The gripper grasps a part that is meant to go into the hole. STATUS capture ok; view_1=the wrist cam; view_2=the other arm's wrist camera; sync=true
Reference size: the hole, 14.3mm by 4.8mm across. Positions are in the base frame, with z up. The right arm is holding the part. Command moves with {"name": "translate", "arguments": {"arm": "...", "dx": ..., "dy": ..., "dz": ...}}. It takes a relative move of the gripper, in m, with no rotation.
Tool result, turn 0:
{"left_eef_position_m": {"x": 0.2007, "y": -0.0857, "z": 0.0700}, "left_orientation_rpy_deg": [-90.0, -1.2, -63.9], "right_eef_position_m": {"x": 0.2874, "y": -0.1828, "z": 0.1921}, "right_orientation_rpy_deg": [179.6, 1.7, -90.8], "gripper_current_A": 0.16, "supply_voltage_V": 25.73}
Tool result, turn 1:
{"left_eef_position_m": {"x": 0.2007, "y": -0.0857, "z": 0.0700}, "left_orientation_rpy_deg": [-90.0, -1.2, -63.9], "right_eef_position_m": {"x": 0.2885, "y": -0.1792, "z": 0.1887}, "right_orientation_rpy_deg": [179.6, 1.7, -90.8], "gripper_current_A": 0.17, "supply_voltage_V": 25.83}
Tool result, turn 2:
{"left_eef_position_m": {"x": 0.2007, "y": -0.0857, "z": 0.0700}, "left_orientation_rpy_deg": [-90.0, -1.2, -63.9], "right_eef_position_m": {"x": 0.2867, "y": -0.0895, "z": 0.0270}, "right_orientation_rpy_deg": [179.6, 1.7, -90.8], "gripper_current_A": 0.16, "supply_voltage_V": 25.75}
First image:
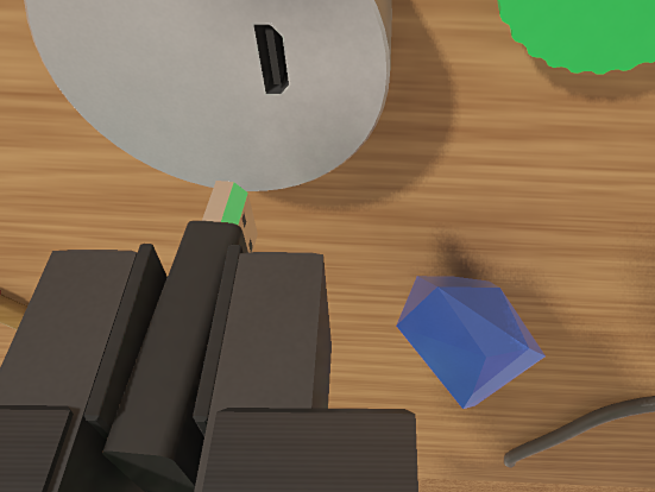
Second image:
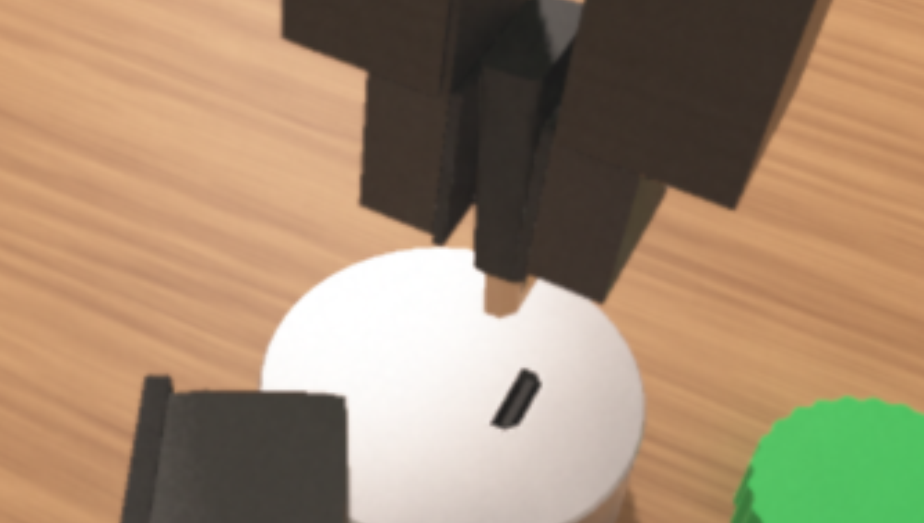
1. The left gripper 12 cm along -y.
{"name": "translate", "arguments": {"arm": "left", "dx": 0.0000, "dy": -0.1200, "dz": 0.0000}}
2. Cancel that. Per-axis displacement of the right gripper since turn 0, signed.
{"x": -0.0007, "y": 0.0933, "z": -0.1651}
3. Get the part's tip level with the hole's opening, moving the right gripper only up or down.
{"name": "translate", "arguments": {"arm": "right", "dx": 0.0000, "dy": 0.0000, "dz": -0.0319}}
